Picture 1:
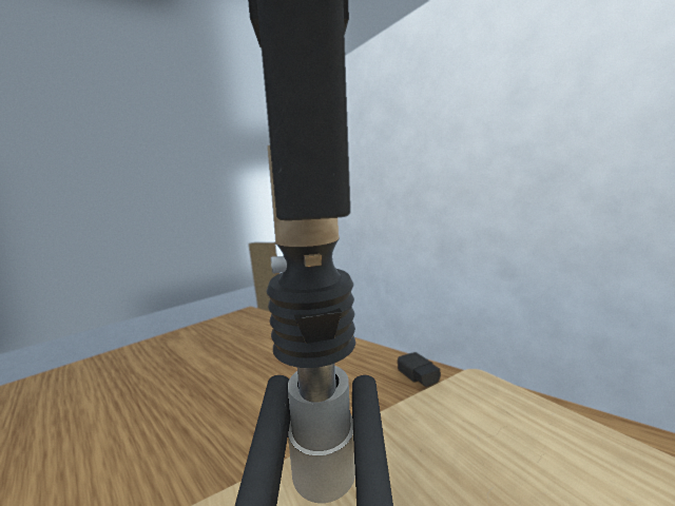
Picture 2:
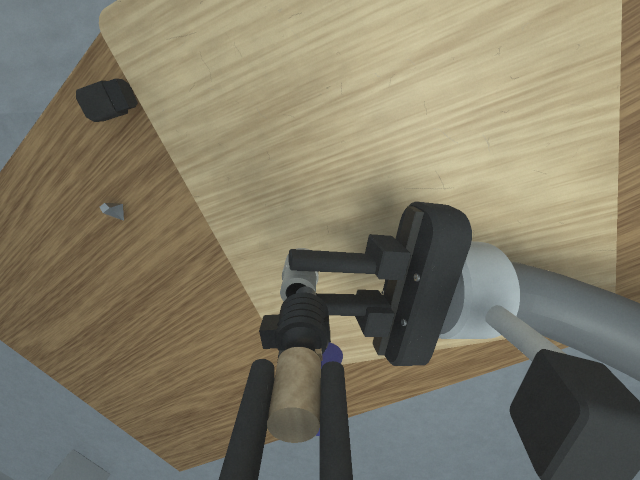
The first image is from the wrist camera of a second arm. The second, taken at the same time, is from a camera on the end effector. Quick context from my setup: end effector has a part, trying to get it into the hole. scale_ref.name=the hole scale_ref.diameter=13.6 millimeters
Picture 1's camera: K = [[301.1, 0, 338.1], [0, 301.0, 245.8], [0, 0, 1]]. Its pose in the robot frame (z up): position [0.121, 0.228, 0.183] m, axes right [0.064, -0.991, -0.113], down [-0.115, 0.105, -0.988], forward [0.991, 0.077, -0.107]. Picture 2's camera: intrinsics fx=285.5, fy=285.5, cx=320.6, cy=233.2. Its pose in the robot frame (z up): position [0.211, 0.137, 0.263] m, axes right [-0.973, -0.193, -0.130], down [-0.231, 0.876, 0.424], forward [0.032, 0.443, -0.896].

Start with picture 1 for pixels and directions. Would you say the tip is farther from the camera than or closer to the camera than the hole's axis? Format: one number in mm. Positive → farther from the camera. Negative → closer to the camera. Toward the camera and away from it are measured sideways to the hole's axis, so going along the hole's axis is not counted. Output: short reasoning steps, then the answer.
Picture 1: tip at x=317, y=389, hole at x=318, y=381
Picture 2: tip at x=306, y=294, hole at x=297, y=293
Let g be the gap along the axis, d the offset away from picture 1's camera, and s the offset to the right in picture 1
s ≈ -0.4 mm
In picture 1 it looks -2.4 mm out along the axis: 0.8 g + 0.6 d = -2.4
In picture 2 it looks 5.1 mm across the axis (right is positive): -0.99 d - 0.12 s = 5.1
Solving: g = 0.8 mm, d = -5.1 mm
=> -5.1
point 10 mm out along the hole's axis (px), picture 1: x=316, y=356
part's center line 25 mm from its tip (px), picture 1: x=313, y=322
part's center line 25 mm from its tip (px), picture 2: x=303, y=322
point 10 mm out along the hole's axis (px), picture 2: x=296, y=303
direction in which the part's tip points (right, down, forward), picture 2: [0.01, -0.38, 0.93]
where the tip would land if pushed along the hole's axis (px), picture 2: x=306, y=294
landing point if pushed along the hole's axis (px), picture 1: x=317, y=391
